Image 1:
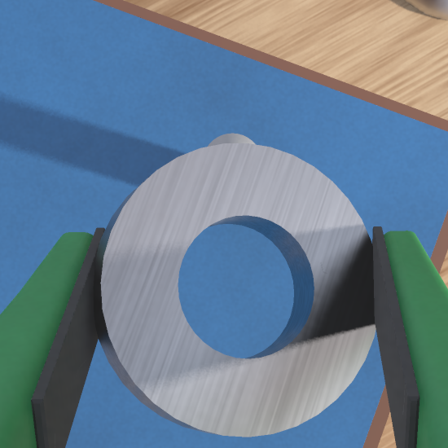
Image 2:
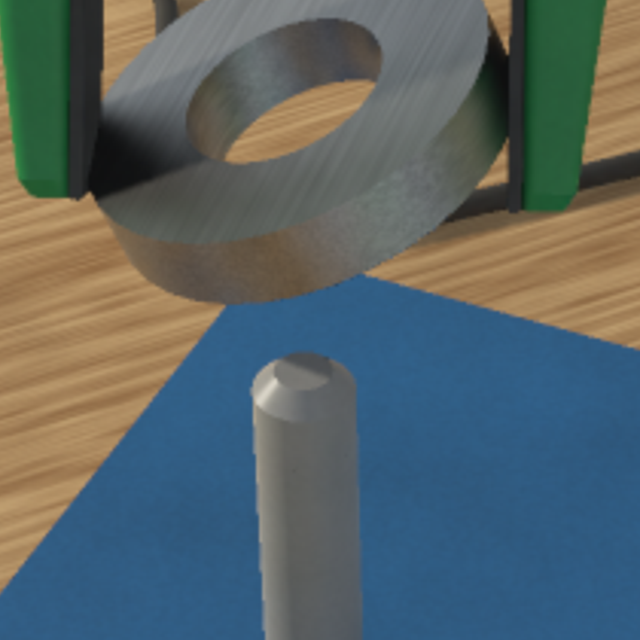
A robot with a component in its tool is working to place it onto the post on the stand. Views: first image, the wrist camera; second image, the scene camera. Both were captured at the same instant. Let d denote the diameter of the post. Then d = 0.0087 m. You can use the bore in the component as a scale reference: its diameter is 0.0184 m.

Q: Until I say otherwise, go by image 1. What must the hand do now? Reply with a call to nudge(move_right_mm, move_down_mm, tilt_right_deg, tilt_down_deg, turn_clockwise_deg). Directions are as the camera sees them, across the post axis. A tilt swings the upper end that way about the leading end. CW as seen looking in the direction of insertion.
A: nudge(-0.4, -19.0, -20, 4, 0)
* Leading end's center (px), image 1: (230, 291)
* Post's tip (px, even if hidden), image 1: (231, 160)
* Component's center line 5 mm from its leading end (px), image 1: (242, 287)
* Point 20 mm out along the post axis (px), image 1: (224, 138)
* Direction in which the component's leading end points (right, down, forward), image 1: [-0.36, 0.18, 0.92]
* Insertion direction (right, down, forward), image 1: [-0.02, 0.11, 0.99]
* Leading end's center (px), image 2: (315, 151)
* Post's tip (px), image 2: (303, 370)
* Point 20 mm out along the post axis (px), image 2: (295, 177)
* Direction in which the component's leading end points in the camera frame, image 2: [0.39, 0.76, 0.52]
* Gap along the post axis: 8.8 mm
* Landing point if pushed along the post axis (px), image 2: (318, 232)
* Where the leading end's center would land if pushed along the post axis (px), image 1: (233, 291)
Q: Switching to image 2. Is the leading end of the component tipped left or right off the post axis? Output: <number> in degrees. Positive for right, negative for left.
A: 20.4
